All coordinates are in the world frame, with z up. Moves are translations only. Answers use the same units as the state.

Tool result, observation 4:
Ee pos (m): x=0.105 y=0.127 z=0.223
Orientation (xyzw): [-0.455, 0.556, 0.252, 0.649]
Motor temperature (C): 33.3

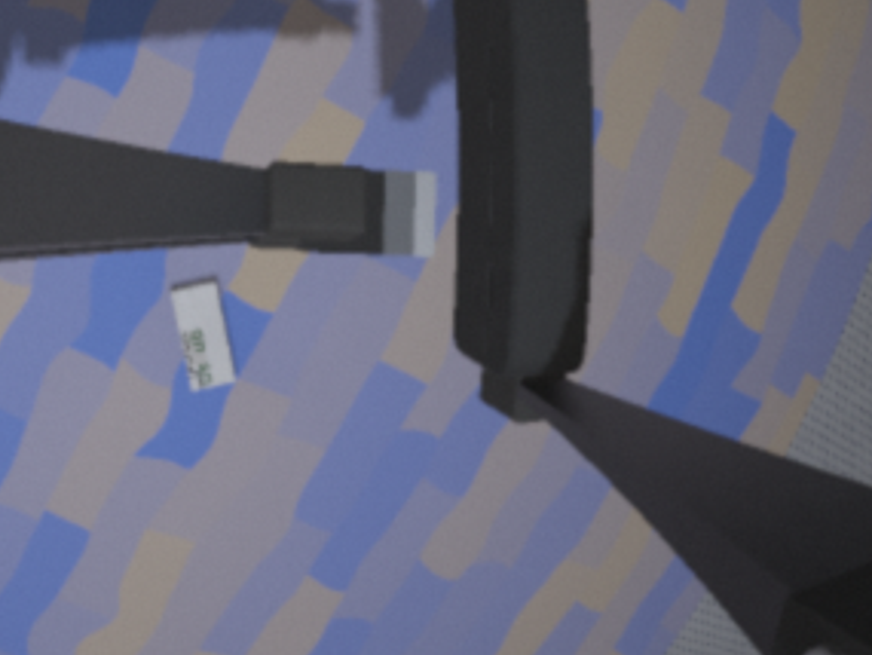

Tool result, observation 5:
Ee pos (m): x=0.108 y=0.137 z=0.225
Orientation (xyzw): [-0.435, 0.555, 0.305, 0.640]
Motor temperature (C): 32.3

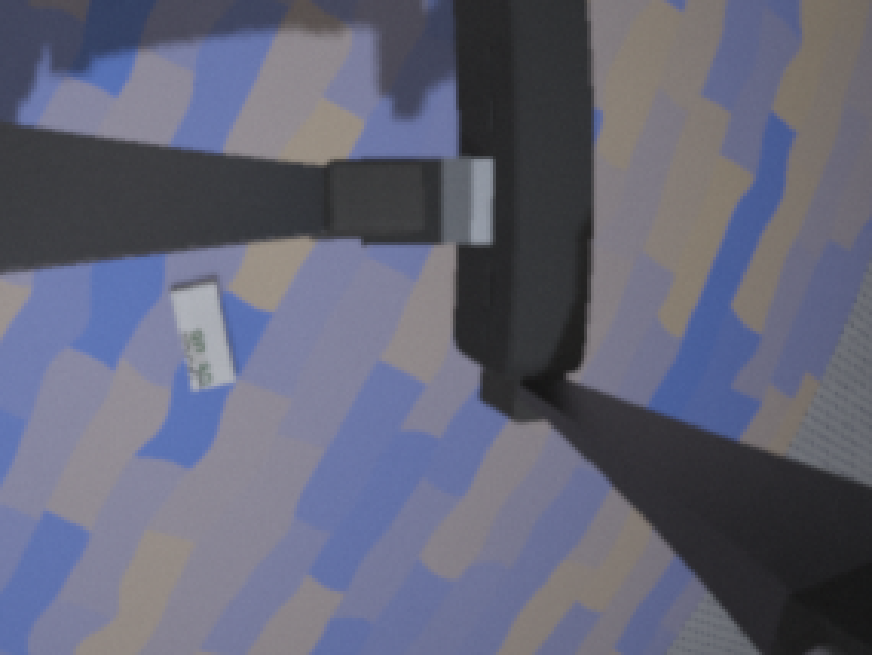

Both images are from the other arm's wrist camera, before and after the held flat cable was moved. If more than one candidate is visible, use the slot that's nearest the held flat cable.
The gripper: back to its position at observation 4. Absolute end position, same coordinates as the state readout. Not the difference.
x=0.105 y=0.127 z=0.223
